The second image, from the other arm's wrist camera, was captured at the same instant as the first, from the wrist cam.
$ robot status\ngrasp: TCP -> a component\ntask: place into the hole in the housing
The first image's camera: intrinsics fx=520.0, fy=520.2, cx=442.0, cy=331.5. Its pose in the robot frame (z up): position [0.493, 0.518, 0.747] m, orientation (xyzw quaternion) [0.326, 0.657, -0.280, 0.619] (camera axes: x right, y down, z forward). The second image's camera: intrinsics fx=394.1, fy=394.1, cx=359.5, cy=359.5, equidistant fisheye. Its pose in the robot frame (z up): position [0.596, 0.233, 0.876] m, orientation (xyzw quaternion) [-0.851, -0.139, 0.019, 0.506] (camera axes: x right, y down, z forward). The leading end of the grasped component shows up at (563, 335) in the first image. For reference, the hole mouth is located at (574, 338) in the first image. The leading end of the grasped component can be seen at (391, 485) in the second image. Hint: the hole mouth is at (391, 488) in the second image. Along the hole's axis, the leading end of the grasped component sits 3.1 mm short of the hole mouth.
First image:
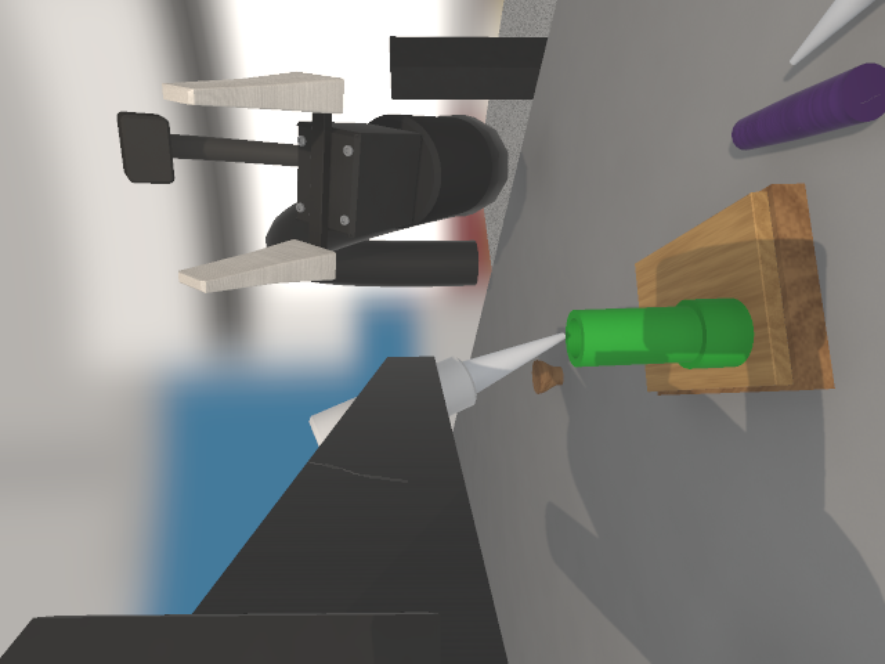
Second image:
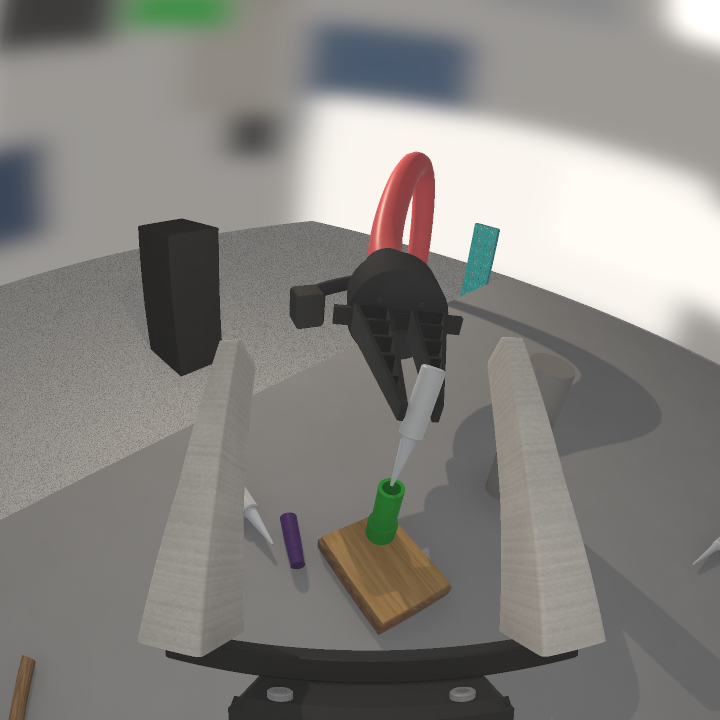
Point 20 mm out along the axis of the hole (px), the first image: (508, 341)
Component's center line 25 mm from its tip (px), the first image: (491, 367)
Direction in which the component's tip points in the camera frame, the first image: [0.88, -0.36, 0.30]
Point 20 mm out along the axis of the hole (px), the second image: (397, 465)
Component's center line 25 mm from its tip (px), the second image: (405, 449)
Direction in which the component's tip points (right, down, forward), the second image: [-0.30, 0.94, 0.14]
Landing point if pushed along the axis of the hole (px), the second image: (390, 488)
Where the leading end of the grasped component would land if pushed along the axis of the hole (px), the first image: (573, 335)
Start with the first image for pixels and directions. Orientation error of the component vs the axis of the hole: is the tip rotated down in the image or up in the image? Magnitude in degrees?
19° up
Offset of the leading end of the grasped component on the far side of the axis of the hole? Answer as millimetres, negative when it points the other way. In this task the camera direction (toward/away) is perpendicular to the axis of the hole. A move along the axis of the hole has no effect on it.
0.3
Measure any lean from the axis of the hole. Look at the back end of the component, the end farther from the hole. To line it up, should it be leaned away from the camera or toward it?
Away
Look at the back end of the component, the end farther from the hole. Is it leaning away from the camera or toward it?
Toward it
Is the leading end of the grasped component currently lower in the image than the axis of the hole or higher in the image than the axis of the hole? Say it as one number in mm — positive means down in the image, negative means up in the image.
-1.0
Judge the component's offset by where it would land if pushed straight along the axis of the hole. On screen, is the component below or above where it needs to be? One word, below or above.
above
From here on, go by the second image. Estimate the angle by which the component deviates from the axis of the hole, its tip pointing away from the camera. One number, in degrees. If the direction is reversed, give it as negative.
-23
